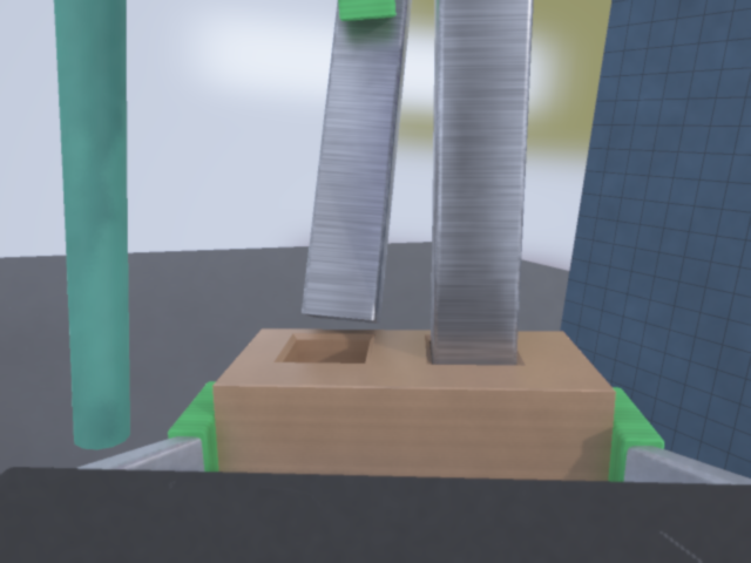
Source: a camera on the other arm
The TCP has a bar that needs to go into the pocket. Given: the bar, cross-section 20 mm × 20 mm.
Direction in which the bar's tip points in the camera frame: [-0.10, 0.99, -0.12]

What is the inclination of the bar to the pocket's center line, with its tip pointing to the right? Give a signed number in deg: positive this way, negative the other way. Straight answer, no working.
-8

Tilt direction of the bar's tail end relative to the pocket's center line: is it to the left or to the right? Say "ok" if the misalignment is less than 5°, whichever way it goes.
Right
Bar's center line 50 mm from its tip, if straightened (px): (338, 133)
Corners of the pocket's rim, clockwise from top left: (296, 334), (370, 335), (364, 361), (280, 360)

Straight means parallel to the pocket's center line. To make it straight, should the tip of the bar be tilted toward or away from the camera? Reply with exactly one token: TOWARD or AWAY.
AWAY
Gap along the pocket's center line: 4.2 mm
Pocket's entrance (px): (328, 347)
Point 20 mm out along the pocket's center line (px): (326, 271)

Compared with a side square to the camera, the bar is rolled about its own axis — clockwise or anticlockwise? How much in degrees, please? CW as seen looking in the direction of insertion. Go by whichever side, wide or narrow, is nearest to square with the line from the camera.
Clockwise, 7°

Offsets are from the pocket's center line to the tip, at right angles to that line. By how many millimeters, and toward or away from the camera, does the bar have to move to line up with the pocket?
11.7 mm toward the camera.

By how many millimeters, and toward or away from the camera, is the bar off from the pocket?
11.7 mm away from the camera.
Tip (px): (342, 318)
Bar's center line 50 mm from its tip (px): (360, 146)
